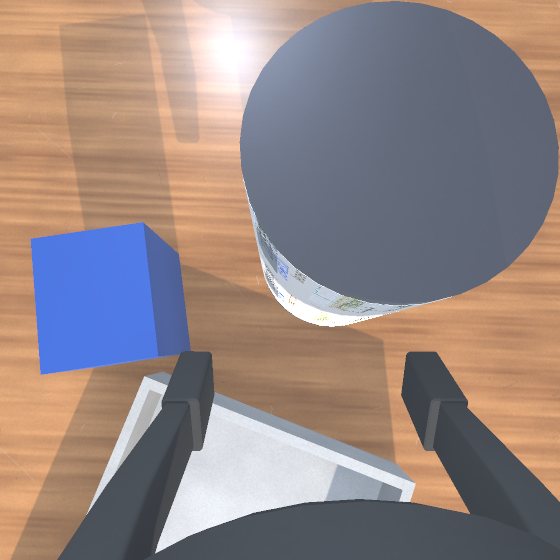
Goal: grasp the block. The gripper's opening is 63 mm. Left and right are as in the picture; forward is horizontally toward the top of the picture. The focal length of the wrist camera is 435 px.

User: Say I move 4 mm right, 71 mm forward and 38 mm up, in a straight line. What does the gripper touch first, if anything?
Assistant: The can

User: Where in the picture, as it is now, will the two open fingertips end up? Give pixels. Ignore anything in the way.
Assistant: (214, 114) and (449, 114)
